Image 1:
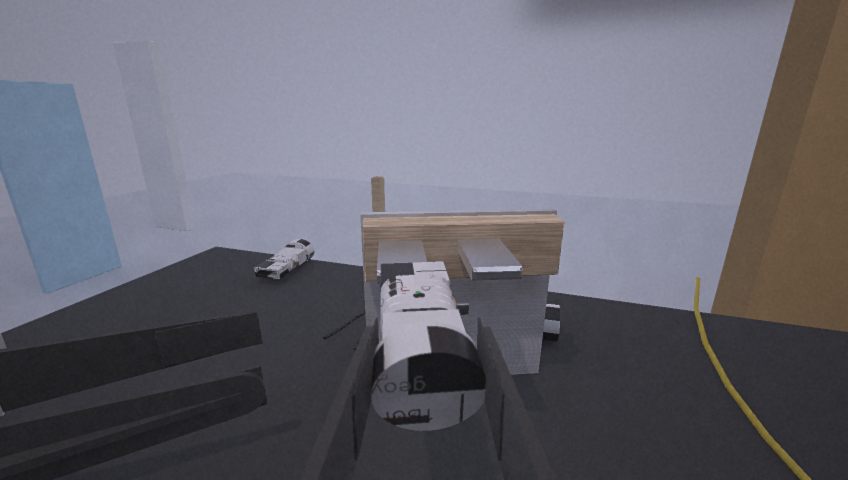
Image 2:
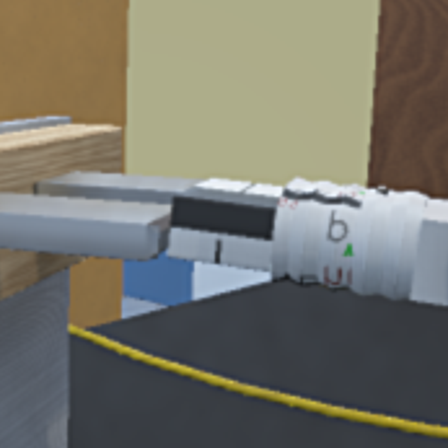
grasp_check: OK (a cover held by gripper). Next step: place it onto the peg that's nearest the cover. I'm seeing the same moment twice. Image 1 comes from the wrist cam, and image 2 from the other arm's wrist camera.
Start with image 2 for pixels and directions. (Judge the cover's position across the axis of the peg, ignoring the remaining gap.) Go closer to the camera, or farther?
Closer.
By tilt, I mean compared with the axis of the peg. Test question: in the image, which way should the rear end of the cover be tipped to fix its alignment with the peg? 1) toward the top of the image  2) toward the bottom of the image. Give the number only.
1
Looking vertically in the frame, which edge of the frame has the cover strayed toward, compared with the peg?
The top edge
